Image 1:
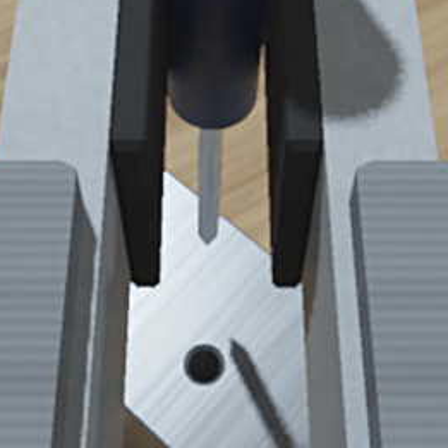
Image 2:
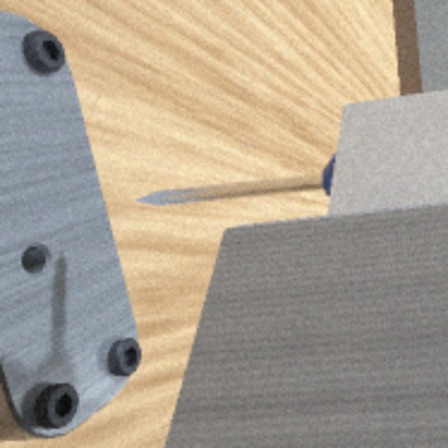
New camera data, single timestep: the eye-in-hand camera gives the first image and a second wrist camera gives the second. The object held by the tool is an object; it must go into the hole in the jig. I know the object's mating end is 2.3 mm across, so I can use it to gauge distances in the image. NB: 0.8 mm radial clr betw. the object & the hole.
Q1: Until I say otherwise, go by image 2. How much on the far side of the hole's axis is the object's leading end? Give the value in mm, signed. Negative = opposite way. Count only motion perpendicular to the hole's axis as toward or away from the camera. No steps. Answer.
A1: 6
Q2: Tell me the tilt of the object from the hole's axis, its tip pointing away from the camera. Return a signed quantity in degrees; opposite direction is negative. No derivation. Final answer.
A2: -1
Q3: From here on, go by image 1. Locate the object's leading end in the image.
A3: [207, 245]
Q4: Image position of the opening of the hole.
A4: [204, 364]
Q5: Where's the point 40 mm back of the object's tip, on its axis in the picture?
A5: [215, 23]
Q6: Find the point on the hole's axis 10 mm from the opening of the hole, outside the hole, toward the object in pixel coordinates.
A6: [203, 332]
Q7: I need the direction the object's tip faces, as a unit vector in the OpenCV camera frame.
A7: [-0.02, 0.59, 0.80]
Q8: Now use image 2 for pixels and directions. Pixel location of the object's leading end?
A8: [137, 200]
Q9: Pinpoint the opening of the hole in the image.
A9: [37, 260]
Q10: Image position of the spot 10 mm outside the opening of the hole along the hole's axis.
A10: [102, 253]
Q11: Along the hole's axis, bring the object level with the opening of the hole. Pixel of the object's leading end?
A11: [65, 208]
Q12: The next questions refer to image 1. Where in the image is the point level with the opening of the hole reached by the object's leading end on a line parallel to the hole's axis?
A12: [208, 288]
